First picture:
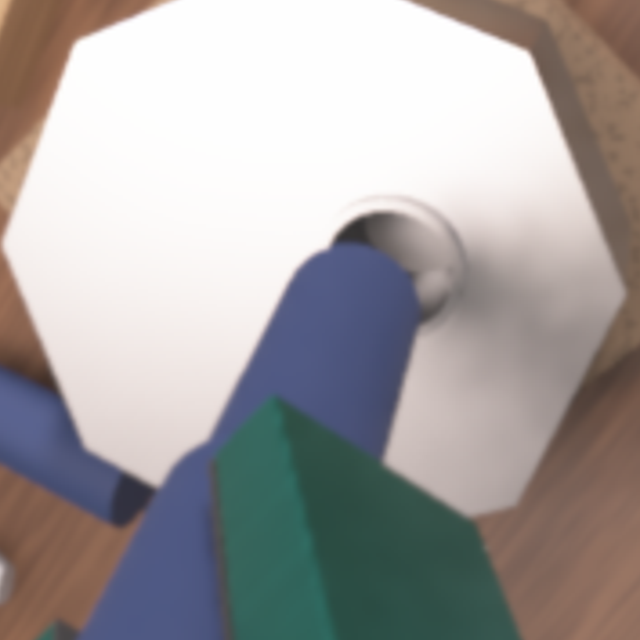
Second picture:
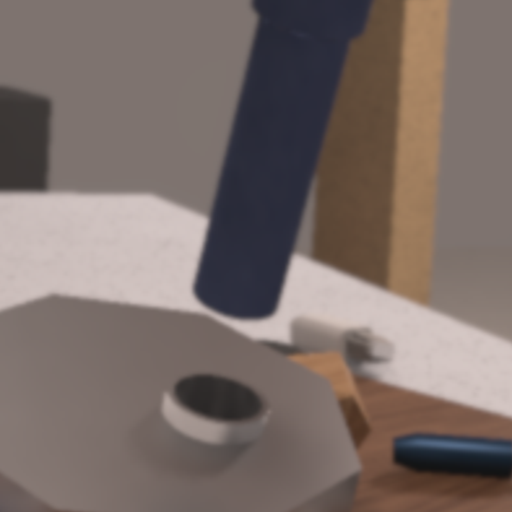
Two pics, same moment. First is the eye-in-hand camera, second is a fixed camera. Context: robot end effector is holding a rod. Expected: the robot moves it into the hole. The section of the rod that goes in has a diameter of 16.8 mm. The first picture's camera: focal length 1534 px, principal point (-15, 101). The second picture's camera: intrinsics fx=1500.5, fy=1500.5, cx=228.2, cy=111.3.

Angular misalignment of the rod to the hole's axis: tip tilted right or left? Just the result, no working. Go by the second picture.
Left

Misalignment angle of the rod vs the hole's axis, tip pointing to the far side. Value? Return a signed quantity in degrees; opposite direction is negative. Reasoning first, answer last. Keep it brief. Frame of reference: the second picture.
Tip at (235, 296)
50 mm back along its center line: (297, 54)
If it were straight, that would be at (291, 45)
The difference has a component of 6.1 px to the near side
At about 1.42 px/mm, that's 6.1 / 1.42 = 4.3 mm
Its rear end leans asin(4.3 / 50) = 5° that way, so its tip points to the far side
=> 5

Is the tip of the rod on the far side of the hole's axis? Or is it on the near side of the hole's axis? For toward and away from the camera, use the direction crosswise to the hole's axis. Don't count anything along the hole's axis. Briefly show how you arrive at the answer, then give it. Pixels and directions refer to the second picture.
The second picture: tip at (235, 296), hole at (217, 397)
The first picture: tip at (351, 307), hole at (387, 271)
Let g be the gap along the axis, d the offset away from the second picture's camera, and s the offset to the right in the second picture
s ≈ -0.9 mm
In the second picture it looks 18.8 mm out along the axis: 0.88 g + 0.47 d = 18.8
In the first picture it looks 6.1 mm out along the axis: 0.31 g - 0.74 d - 0.6 s = 6.1
Solving: g = 20.7 mm, d = 1.2 mm
=> Far side
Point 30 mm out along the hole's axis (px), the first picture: (345, 337)
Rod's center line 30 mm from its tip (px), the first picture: (312, 409)
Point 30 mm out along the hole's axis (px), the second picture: (249, 255)
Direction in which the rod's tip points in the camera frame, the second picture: [-0.22, 0.90, 0.38]
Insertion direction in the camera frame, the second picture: [-0.20, 0.93, 0.30]
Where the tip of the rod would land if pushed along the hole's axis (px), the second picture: (214, 393)
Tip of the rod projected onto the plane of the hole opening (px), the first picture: (379, 265)

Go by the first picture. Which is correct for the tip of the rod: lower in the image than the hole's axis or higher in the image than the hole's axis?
Higher
